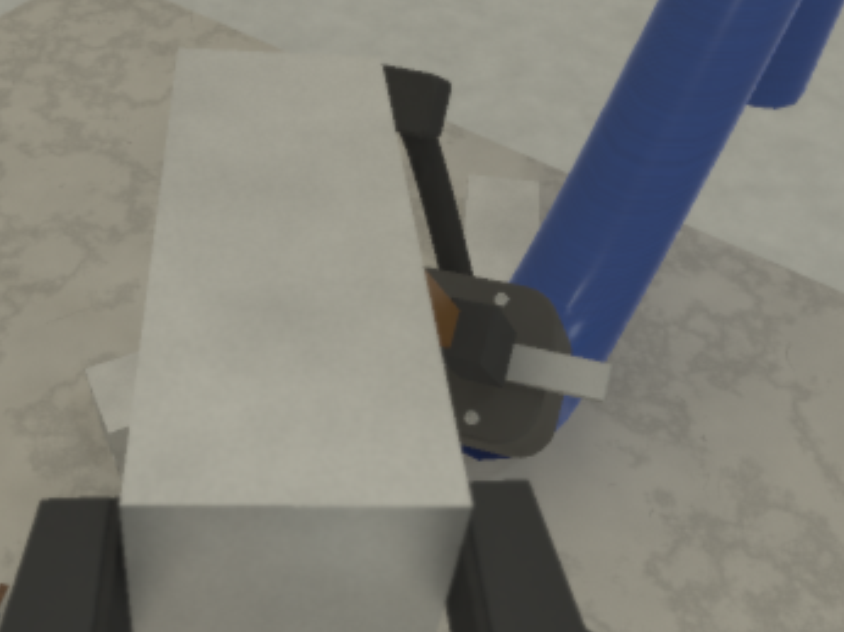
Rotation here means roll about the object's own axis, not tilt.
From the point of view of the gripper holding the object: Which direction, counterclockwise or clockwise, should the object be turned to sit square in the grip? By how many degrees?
4° counterclockwise
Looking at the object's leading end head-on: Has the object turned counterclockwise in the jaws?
Yes
